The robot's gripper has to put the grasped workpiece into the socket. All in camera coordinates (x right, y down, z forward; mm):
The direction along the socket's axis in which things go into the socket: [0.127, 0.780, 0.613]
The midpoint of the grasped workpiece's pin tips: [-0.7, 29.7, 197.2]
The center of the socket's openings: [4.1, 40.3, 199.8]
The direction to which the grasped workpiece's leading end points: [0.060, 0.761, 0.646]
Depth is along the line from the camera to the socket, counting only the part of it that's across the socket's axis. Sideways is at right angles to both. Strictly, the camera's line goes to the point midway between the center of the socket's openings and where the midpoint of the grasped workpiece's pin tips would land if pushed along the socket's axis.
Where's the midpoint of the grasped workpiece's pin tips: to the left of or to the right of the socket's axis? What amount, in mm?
left, 3 mm
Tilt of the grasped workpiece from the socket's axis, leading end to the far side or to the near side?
far side
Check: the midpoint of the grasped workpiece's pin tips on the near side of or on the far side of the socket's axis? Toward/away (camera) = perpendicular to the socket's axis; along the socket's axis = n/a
far side
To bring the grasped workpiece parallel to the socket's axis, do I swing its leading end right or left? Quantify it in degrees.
right, 3.5°
